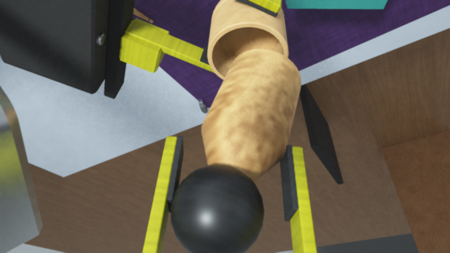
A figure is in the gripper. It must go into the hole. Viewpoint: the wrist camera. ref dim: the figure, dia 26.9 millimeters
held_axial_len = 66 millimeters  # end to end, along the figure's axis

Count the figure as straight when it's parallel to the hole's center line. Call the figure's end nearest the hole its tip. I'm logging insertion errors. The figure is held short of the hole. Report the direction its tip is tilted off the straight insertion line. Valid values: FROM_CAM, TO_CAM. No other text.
FROM_CAM
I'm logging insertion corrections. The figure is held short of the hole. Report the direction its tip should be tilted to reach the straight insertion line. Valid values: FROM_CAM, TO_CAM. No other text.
TO_CAM
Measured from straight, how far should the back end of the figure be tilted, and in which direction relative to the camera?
4°, away from the camera
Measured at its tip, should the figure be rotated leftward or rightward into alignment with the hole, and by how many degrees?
Leftward, 15°
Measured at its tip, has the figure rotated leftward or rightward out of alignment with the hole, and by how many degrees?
Rightward, 15°
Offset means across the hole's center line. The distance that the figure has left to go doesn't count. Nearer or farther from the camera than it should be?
farther
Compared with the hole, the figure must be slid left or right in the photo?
Left
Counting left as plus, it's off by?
-6 mm
